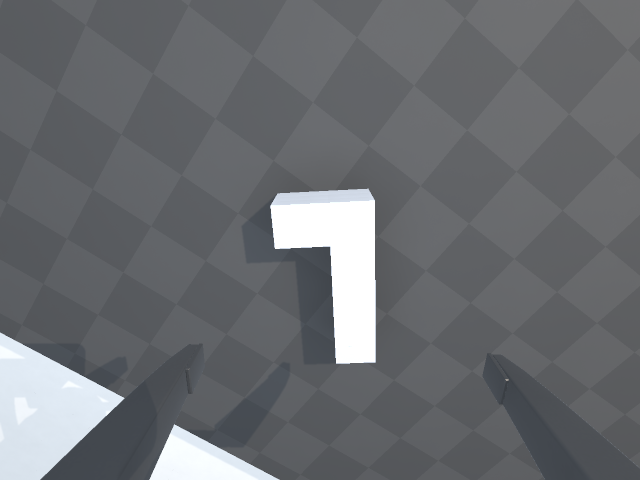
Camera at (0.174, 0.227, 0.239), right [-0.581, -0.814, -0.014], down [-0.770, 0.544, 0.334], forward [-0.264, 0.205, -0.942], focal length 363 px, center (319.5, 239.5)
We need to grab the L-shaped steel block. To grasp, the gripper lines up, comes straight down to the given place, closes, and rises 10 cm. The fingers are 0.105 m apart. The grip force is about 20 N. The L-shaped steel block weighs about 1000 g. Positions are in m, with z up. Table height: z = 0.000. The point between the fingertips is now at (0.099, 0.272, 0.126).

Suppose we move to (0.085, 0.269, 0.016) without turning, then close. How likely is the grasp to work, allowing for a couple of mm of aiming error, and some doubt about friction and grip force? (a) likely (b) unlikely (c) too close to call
a

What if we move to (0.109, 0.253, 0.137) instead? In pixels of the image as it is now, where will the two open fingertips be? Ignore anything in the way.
(213, 326) and (533, 337)

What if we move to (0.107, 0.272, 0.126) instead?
(188, 339) and (473, 348)

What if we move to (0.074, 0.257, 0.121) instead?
(277, 372) and (540, 380)

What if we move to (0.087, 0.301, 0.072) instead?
(209, 332) and (403, 339)
